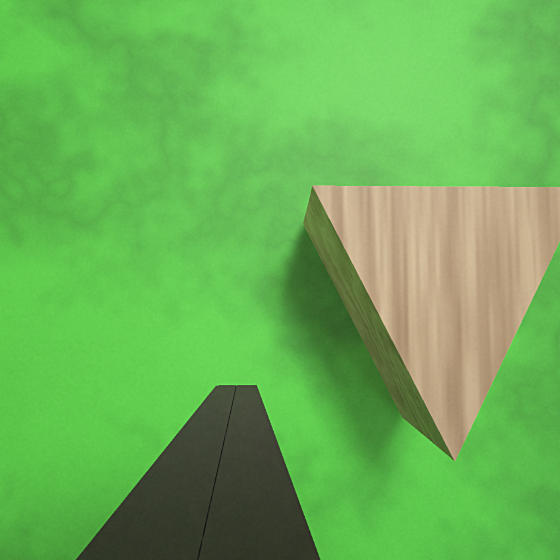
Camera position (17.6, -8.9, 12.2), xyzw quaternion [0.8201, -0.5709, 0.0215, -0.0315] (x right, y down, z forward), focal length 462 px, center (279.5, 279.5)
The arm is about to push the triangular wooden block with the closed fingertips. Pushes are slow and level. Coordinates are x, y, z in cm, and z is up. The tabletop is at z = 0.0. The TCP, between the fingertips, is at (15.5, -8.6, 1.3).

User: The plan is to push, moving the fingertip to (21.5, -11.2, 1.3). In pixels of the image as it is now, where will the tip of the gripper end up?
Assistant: (424, 193)

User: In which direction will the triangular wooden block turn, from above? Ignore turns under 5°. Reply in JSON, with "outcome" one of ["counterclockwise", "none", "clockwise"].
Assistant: {"outcome": "clockwise"}

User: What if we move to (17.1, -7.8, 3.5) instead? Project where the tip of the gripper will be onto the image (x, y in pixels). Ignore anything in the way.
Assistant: (217, 316)

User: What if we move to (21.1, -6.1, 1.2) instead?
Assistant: (222, 139)
